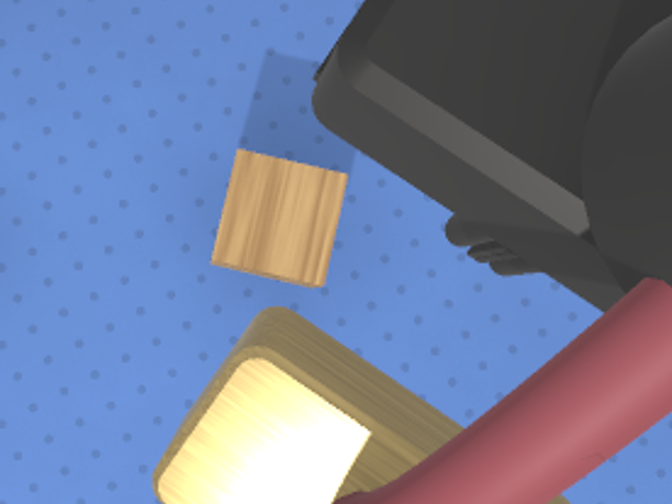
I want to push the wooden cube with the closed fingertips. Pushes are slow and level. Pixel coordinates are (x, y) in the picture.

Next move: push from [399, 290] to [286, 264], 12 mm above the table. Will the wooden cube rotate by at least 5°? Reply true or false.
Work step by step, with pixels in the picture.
In the picture, it goes mostly left.
The center of mass is at [276, 221].
The push's line passes below the center of mass.
Pushing left, below the center of mass, turns it clockwise.
Answer: true
